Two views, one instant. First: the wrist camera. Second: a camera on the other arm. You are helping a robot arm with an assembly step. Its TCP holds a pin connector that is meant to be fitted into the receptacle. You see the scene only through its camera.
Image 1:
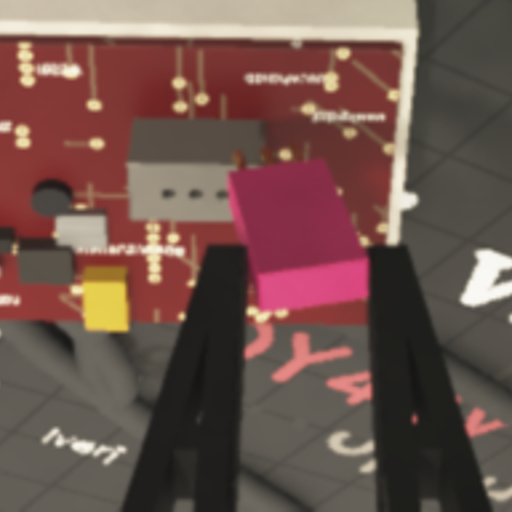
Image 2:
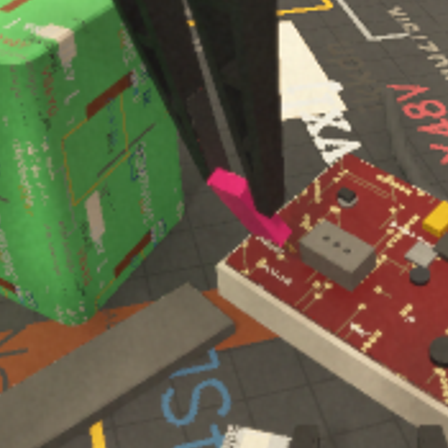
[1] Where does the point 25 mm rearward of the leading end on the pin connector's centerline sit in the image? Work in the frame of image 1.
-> [306, 263]

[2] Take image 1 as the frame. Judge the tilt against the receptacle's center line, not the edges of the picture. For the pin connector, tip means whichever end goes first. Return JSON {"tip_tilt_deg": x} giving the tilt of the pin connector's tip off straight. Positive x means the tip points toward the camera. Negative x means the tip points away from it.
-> {"tip_tilt_deg": -19}

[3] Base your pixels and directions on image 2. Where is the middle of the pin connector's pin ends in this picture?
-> [283, 247]

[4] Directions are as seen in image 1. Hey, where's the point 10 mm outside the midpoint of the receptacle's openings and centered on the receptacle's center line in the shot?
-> [191, 258]

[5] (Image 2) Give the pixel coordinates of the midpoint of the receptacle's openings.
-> [336, 244]

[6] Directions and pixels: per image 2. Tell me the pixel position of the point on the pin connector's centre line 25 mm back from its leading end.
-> [236, 192]

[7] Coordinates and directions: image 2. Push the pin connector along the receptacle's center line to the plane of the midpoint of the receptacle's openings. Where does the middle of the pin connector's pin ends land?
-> [284, 253]

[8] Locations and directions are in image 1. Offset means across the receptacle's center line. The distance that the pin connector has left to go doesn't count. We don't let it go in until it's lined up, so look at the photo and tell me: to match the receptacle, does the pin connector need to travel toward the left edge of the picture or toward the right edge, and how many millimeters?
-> Toward the left edge, 8.4 mm

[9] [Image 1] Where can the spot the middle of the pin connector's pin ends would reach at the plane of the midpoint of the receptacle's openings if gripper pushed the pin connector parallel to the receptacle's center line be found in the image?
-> [265, 137]

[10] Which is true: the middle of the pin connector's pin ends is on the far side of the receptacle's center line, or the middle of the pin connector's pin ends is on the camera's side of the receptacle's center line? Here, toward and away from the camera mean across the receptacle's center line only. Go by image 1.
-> camera's side

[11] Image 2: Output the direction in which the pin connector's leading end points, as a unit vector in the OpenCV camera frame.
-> [0.36, 0.58, 0.73]

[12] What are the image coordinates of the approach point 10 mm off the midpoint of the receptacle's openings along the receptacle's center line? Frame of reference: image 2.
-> [334, 217]

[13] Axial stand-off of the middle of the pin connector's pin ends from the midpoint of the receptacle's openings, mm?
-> 2.3 mm

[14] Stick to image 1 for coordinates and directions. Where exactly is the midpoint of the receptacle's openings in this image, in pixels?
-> [196, 195]

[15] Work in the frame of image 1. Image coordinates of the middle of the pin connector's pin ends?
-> [265, 151]

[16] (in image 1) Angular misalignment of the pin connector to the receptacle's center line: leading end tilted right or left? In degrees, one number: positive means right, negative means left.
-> -10

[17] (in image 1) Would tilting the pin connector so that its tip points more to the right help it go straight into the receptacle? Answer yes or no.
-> yes
